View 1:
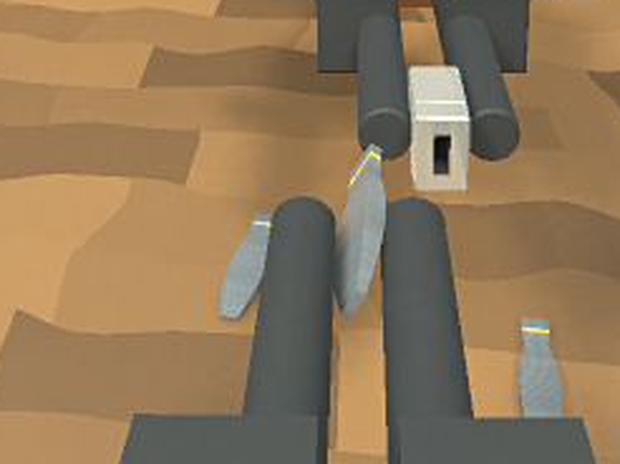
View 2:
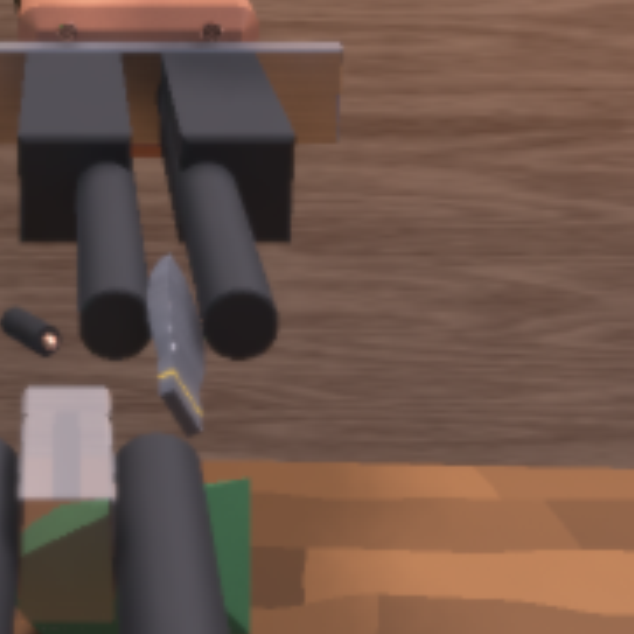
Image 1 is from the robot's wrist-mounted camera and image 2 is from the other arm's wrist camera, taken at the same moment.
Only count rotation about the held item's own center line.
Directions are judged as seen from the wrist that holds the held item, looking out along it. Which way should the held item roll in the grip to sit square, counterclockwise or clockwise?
counterclockwise
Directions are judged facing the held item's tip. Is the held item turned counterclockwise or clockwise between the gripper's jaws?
counterclockwise
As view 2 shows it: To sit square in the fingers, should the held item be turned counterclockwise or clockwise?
clockwise
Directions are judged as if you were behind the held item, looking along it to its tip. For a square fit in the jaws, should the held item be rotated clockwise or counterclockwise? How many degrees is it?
counterclockwise, 30.8°
